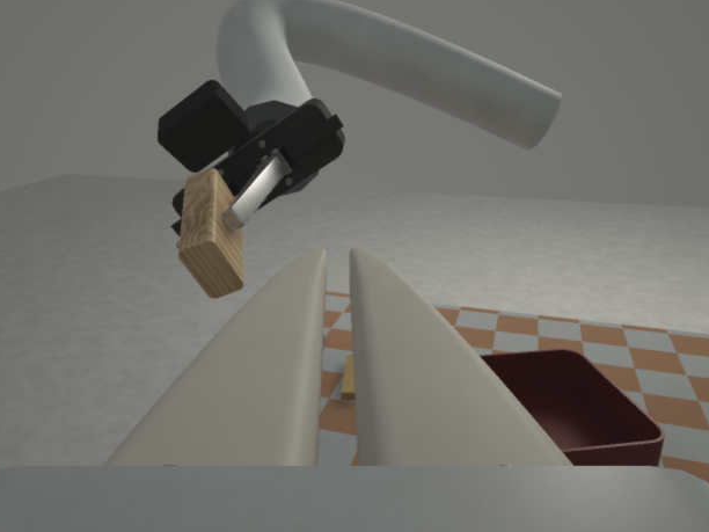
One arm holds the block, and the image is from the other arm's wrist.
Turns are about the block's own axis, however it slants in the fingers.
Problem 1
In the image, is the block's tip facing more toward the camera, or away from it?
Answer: toward
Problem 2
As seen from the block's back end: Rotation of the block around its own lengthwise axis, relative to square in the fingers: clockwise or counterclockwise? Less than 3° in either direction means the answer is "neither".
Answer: counterclockwise
